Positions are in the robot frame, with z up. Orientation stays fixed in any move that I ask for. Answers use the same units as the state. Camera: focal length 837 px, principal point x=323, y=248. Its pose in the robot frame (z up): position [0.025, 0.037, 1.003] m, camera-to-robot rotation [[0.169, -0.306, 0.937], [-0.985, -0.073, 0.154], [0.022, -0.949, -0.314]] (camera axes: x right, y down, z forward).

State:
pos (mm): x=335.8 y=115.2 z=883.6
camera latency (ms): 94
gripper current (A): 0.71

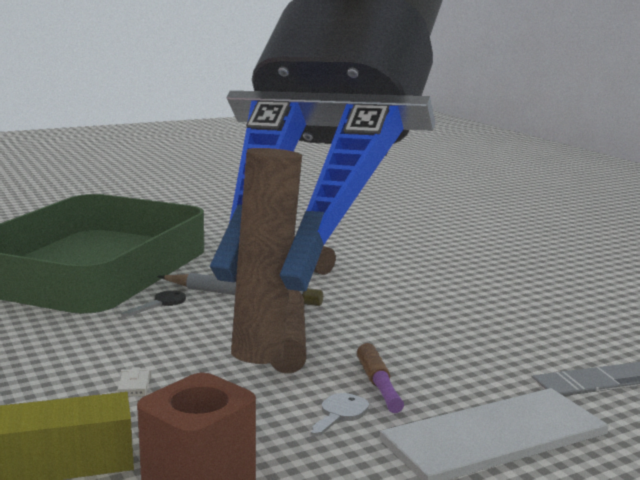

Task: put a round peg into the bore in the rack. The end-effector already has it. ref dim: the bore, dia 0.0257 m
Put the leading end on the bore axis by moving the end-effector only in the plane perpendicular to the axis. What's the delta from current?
x=4.6 y=27.5 z=0.0
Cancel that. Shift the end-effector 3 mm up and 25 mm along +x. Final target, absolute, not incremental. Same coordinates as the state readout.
x=360.8 y=115.2 z=886.6
